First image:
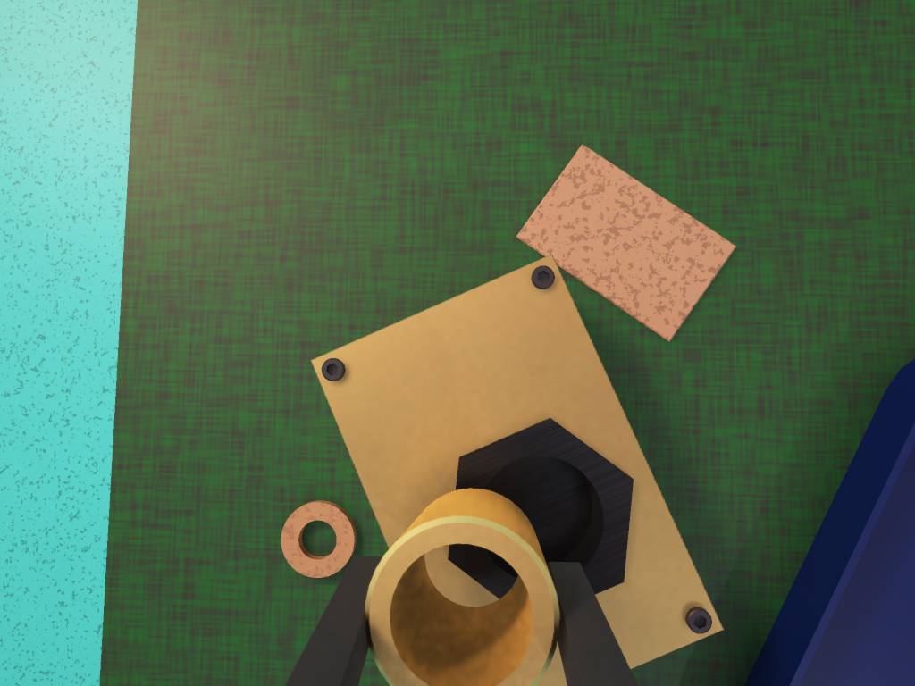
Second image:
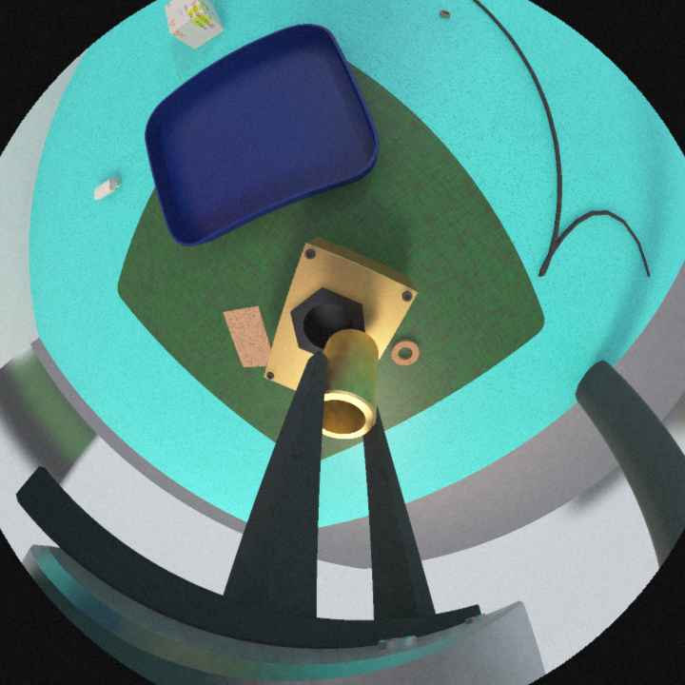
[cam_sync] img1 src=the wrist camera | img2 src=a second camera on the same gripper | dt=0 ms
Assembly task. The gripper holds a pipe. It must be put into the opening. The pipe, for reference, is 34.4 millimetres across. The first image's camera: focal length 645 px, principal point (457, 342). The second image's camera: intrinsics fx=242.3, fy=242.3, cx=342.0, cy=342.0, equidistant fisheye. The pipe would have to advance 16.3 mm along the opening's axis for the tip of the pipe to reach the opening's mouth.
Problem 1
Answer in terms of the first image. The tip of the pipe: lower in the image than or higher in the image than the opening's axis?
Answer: lower
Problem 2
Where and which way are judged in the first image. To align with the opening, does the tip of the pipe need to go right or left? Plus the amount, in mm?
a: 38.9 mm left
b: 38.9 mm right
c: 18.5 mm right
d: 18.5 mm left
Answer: c
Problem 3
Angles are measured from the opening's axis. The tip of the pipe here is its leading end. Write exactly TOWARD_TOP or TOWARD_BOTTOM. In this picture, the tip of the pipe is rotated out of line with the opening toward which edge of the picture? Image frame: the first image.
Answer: TOWARD_BOTTOM
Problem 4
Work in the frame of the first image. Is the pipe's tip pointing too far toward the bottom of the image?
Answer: Yes
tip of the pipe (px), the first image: (473, 556)
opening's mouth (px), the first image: (540, 519)
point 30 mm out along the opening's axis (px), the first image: (549, 544)
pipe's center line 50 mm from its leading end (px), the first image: (462, 610)
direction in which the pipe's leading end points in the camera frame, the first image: [0.06, 0.13, 0.99]
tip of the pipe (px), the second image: (351, 352)
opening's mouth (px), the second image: (328, 328)
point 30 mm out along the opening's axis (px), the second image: (320, 350)
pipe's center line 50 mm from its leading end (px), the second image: (340, 411)
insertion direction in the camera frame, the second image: [0.10, -0.48, 0.87]
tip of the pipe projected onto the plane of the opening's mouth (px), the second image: (353, 340)
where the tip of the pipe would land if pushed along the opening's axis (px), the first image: (474, 541)
